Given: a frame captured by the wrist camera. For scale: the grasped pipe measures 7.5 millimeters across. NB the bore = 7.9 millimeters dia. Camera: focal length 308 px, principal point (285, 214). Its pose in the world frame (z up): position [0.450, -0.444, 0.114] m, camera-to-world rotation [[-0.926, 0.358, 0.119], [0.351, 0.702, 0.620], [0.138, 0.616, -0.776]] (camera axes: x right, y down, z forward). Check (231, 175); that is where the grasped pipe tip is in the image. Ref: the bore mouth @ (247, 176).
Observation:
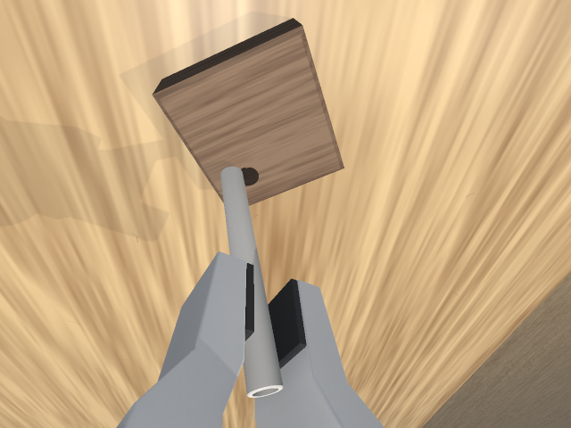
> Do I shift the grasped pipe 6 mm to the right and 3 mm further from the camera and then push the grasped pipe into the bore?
No. Tilt the grasped pipe's tail end 5° to the left and 11° nearer to the camera, pivoting on its tip. Then make that move, and guide it straight in.
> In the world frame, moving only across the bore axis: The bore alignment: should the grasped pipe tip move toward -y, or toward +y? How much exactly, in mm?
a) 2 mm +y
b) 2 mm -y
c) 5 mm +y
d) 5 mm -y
c
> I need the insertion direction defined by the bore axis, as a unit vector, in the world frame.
[0.00, 0.00, -1.00]
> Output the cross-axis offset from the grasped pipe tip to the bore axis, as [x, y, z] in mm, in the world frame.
[-4.0, 4.8, 0.0]
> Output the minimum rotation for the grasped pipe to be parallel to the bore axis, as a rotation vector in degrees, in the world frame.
[12, 0, 0]
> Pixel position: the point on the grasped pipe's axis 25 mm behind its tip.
(240, 232)
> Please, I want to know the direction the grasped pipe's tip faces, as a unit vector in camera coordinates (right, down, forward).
[-0.21, -0.75, 0.63]
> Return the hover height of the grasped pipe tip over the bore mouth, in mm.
3
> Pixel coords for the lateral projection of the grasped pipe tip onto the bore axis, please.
(248, 181)
